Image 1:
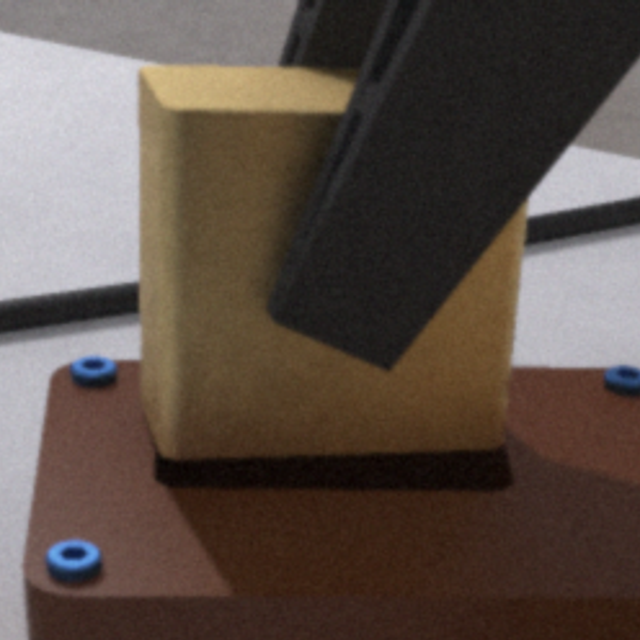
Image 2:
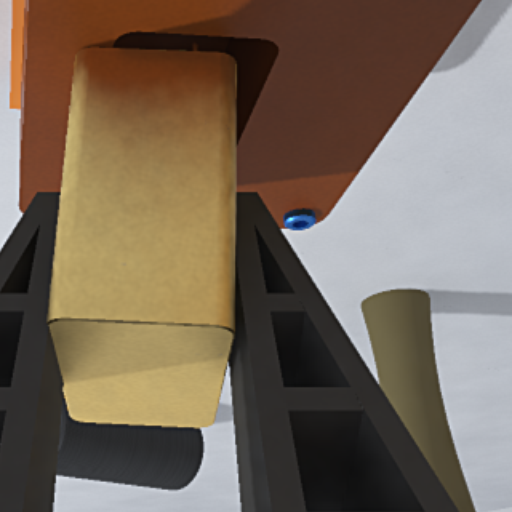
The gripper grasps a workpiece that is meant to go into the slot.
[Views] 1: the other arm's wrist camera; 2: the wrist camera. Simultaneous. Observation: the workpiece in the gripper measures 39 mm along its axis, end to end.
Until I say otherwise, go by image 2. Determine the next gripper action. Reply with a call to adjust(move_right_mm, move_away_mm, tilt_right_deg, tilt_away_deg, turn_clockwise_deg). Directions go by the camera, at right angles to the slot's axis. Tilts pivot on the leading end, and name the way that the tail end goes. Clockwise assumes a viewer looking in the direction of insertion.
adjust(3.0, -0.7, 5, 2, 9)
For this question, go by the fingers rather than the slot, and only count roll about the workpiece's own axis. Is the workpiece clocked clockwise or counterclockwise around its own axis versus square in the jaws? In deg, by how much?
0.0°
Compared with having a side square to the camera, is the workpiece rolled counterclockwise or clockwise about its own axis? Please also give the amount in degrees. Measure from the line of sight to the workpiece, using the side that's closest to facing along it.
1.3° counterclockwise
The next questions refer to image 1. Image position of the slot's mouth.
(331, 444)
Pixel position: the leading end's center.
(320, 421)
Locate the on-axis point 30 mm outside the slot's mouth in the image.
(341, 202)
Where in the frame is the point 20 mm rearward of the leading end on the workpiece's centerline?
(327, 258)
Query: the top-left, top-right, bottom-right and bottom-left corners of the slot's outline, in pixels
(156, 399), (492, 404), (517, 492), (152, 488)
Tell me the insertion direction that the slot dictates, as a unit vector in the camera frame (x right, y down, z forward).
[-0.06, 0.80, 0.60]
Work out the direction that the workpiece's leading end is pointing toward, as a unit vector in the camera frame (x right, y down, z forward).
[-0.07, 0.85, 0.52]
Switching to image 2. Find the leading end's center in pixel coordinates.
(154, 136)
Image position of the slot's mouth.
(173, 123)
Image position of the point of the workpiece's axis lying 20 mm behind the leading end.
(148, 254)
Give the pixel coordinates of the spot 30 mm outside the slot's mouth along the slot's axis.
(185, 307)
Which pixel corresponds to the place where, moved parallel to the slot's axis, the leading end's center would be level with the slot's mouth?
(154, 126)
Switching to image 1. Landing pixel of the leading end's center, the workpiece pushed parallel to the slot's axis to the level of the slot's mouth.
(319, 433)
